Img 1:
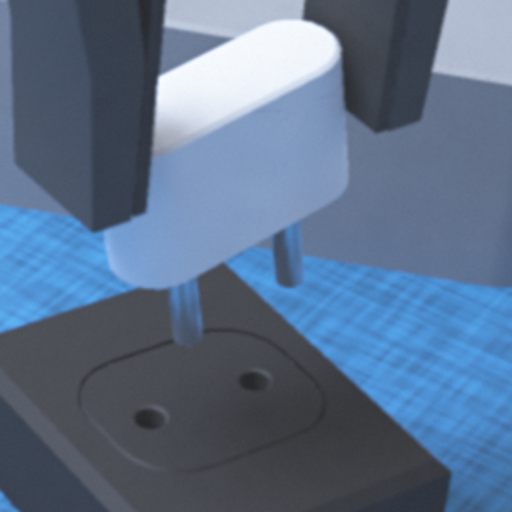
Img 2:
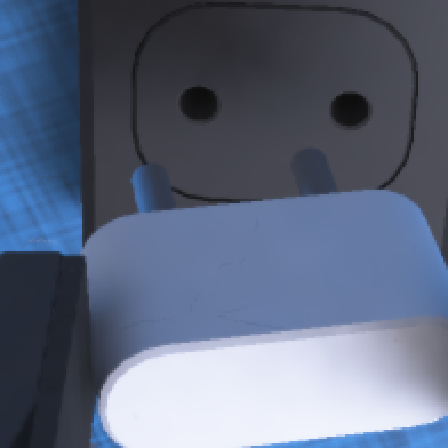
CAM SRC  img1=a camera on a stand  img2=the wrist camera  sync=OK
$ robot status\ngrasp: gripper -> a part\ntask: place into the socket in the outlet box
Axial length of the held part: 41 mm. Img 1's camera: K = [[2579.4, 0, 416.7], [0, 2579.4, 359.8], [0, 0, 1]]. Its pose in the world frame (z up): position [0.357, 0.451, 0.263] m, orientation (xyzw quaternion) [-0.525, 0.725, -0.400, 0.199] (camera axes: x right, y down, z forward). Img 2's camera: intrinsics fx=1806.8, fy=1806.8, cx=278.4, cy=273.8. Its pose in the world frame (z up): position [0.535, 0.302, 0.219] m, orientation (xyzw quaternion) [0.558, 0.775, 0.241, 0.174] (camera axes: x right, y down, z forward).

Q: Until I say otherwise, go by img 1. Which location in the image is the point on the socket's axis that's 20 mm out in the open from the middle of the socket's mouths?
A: [214, 291]
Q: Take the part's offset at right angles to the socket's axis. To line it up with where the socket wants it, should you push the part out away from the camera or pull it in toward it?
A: Pull in
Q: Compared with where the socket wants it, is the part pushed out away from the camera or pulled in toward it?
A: Pushed out
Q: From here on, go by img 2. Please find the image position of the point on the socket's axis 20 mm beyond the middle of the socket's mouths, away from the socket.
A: [273, 192]
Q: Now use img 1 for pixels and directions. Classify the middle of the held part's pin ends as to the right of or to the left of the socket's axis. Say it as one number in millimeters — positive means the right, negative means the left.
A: 4.0
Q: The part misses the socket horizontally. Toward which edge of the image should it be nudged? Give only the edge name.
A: left
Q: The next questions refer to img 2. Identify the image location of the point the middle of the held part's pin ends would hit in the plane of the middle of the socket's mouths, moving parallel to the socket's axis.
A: [231, 107]
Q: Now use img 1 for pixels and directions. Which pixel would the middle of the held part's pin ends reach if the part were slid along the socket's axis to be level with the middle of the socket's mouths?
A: [231, 386]
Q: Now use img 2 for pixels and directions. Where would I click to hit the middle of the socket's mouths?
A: [274, 107]
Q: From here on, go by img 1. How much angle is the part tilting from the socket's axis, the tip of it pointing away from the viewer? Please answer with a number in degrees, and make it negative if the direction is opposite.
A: 5
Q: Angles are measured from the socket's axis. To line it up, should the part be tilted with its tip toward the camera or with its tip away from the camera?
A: Tilt it 5° with its tip toward the camera.
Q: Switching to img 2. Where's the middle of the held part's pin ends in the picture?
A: [229, 168]
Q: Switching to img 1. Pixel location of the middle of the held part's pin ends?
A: [239, 309]
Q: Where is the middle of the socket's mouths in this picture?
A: [202, 398]
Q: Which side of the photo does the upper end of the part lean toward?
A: The left.
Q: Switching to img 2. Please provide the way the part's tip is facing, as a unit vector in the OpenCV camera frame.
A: [-0.18, -0.59, 0.79]
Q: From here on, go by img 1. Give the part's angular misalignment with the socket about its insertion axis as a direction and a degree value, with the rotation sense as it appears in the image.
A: anticlockwise 3 deg
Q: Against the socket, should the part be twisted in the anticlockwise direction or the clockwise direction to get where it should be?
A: clockwise
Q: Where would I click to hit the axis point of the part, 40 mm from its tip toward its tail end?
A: [217, 92]
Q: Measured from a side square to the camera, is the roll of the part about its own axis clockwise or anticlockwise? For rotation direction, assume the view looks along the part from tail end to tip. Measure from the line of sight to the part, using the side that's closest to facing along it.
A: Anticlockwise
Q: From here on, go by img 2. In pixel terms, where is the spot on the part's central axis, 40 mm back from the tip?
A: [292, 383]
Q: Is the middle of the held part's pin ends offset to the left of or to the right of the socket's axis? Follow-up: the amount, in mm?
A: Left, 5.3 mm
